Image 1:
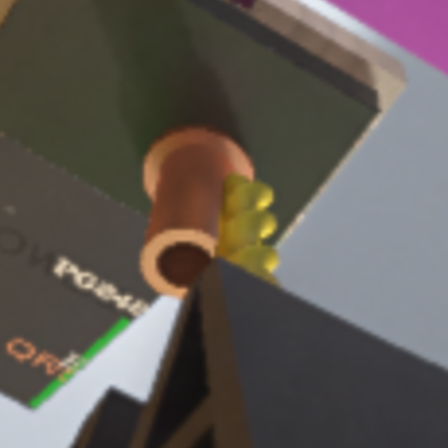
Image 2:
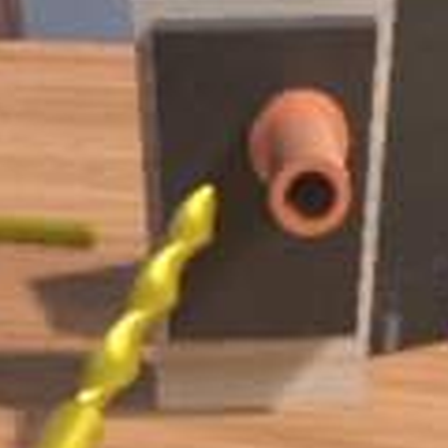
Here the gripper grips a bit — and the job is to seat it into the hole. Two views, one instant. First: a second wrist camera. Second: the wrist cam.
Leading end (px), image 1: (246, 190)
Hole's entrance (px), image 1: (185, 265)
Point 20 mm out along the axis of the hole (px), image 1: (170, 375)
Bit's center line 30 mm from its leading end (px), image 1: (246, 255)
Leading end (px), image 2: (205, 205)
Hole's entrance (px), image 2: (310, 196)
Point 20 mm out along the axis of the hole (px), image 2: (325, 260)
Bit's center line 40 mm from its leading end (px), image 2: (91, 402)
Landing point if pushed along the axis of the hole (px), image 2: (205, 201)
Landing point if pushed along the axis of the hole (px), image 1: (247, 182)

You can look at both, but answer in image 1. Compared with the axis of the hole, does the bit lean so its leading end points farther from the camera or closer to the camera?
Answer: Farther

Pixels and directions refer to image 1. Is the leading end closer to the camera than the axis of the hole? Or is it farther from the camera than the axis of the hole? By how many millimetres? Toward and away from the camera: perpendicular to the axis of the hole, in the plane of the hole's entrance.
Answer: Closer, 12.5 mm

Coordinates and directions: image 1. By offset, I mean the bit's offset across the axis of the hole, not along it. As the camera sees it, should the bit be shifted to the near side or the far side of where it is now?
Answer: the far side
